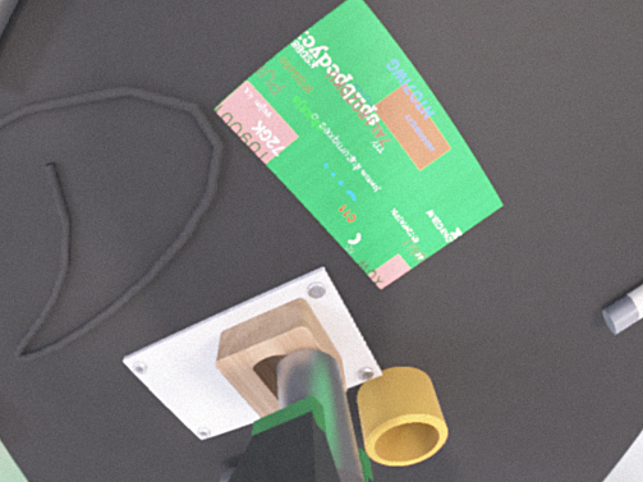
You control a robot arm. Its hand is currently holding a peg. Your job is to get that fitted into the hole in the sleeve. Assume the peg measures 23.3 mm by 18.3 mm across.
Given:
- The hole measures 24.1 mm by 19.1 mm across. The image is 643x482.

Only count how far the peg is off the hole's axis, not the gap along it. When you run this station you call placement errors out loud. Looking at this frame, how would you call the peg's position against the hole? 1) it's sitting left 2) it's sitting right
2
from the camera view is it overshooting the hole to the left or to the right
to the right
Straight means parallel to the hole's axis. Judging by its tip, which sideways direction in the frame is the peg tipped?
Left
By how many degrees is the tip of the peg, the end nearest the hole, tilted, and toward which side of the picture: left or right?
3° to the left
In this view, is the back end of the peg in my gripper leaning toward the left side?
No
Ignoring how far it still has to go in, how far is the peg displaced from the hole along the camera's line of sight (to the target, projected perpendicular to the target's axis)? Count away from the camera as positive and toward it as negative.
-4.3 mm
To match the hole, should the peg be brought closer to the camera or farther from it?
Farther
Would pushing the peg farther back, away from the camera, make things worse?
No
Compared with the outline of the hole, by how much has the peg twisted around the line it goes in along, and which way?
Anticlockwise, 4°.
